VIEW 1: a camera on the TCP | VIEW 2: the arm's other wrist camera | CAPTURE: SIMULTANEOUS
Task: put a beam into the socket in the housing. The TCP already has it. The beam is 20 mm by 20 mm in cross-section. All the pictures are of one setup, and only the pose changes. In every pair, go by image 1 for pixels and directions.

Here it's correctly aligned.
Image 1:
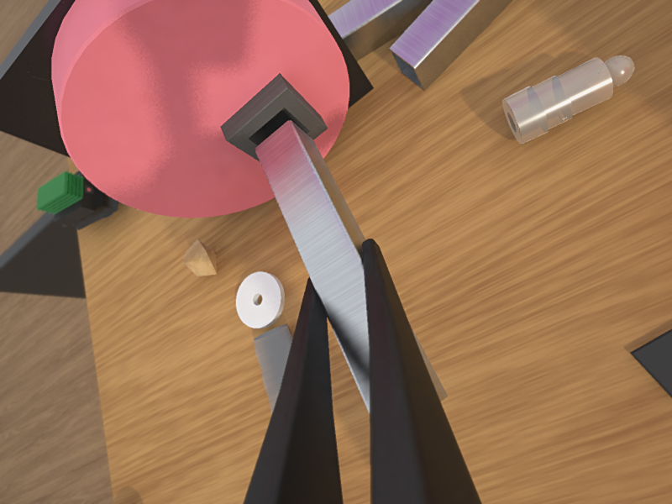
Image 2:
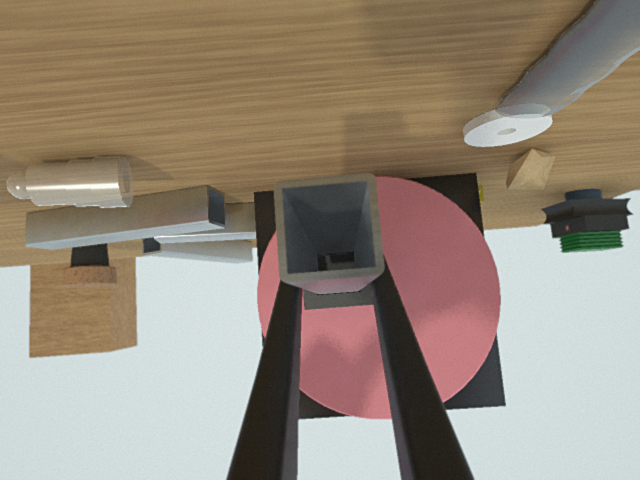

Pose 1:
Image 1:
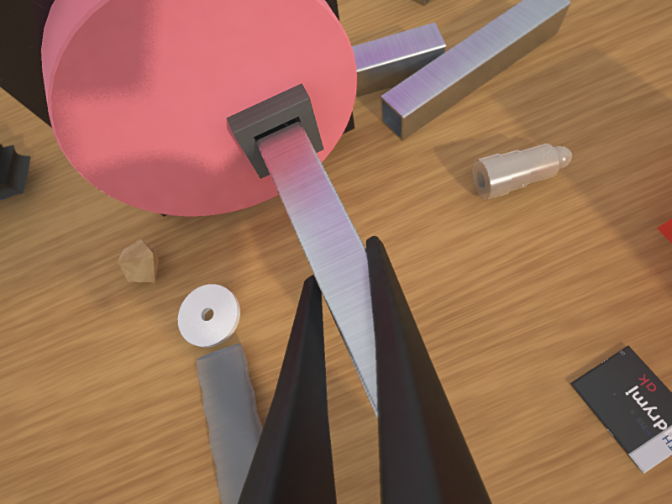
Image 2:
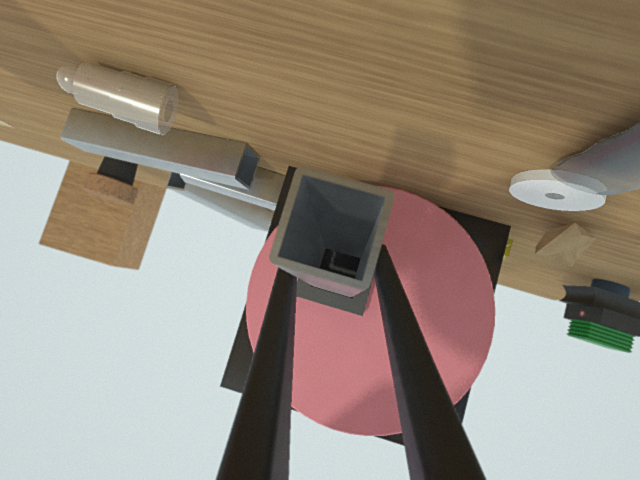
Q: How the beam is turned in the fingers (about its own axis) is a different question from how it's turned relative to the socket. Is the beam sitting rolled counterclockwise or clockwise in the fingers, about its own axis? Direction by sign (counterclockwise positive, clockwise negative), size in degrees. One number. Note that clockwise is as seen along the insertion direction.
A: -20.8
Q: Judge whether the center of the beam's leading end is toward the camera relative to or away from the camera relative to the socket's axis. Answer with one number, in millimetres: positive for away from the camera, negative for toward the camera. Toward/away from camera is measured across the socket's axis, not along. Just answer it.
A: 0
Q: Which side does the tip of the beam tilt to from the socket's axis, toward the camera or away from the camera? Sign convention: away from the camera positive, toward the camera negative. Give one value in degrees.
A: 0.0
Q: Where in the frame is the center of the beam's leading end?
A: (284, 146)

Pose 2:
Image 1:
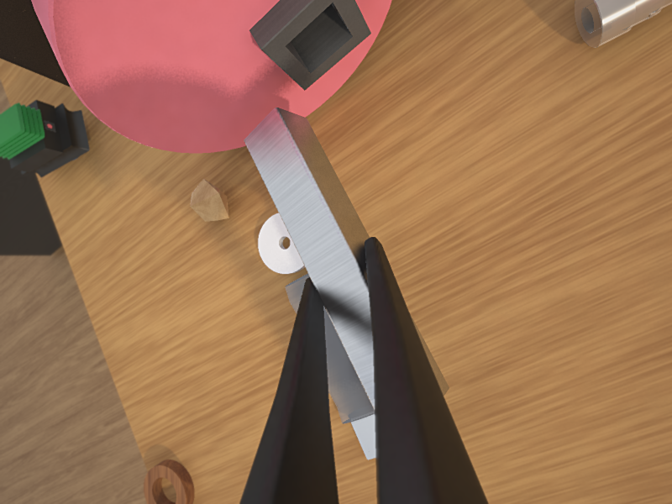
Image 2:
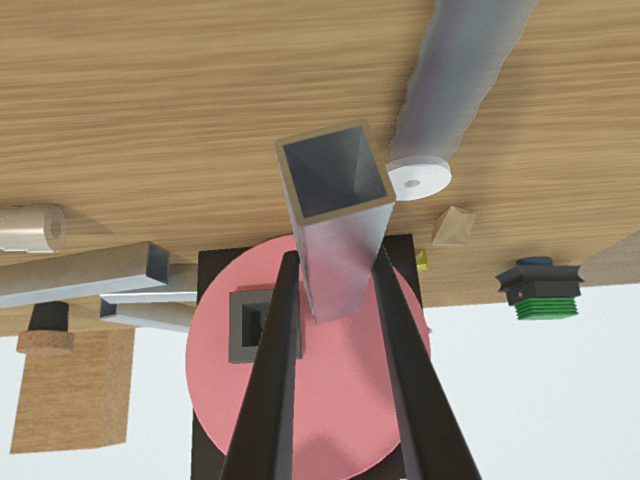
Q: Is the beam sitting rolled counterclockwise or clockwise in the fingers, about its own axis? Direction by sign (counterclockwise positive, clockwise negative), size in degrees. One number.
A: 12.2
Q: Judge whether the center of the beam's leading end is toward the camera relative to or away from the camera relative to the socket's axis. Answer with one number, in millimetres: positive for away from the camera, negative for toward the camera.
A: 13
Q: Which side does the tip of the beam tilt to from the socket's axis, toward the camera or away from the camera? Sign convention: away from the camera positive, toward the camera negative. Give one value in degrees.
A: 0.0
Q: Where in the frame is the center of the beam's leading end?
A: (276, 129)

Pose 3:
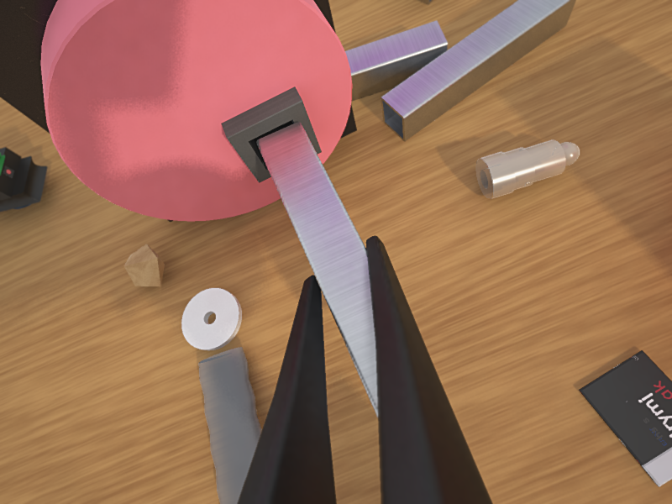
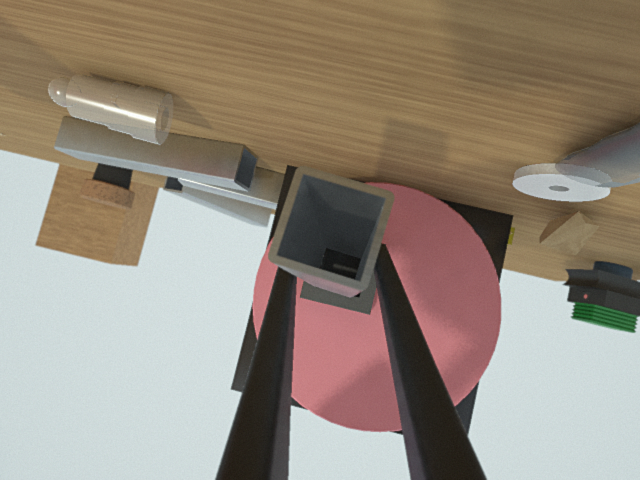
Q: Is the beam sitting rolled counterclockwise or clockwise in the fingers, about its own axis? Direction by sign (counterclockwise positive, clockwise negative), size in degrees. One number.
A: -21.9
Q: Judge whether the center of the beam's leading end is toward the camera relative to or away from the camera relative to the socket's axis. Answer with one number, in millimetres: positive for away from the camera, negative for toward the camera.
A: -1
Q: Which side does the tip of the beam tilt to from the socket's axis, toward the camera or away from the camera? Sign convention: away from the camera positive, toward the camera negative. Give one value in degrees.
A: -1.9
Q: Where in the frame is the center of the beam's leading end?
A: (284, 146)
